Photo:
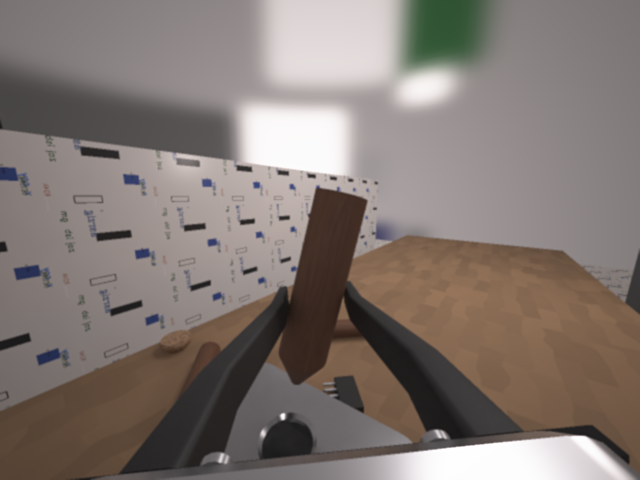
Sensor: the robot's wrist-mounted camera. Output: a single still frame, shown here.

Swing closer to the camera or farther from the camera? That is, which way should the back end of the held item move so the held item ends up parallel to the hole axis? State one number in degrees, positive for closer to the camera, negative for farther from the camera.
2
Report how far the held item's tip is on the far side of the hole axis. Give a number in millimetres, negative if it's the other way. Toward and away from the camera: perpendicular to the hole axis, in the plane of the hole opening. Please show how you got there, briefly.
Lower end at [296, 381], hole at [287, 439]
Gap along the axis ≈ 26.3 mm
Pushed straight in, it lands at [297, 420]
Its miss has a component of 17.9 px farther from the camera
Scale that way ≈ 1.77 px/mm
Offset = 17.9 / 1.77 = 10.1 mm
So: 10.1
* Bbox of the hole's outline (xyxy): [261, 415, 313, 469]
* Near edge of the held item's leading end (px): [296, 385]
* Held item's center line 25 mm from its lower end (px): [306, 340]
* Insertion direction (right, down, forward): [0.00, 0.98, 0.19]
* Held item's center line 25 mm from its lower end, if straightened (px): [295, 340]
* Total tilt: 14°
